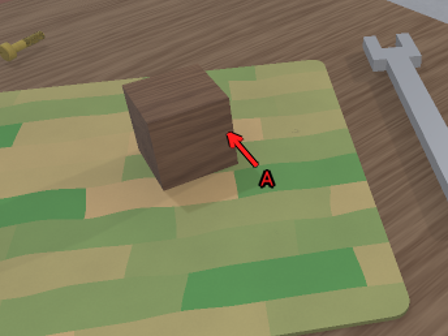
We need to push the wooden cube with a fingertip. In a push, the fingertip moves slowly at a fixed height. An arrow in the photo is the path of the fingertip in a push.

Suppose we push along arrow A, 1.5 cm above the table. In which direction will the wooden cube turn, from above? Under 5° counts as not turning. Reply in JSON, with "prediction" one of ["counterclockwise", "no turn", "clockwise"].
{"prediction": "counterclockwise"}
